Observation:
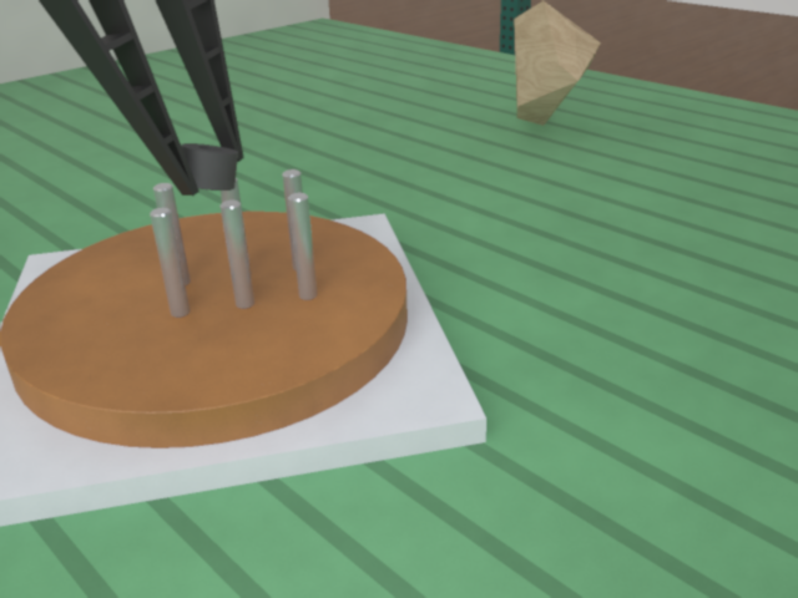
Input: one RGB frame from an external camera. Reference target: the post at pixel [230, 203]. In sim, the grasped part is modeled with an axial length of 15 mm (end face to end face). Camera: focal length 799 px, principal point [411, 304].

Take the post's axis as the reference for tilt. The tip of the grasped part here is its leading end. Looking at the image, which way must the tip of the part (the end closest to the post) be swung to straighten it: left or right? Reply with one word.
right

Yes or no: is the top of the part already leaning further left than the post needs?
no

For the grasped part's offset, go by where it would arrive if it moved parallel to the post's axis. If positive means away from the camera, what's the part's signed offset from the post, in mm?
-8 mm

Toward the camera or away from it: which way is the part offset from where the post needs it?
Toward

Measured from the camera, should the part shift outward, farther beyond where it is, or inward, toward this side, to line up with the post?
Outward

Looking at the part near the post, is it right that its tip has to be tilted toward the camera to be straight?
No

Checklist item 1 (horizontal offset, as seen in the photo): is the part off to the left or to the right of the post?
Left

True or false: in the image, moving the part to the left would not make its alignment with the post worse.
False
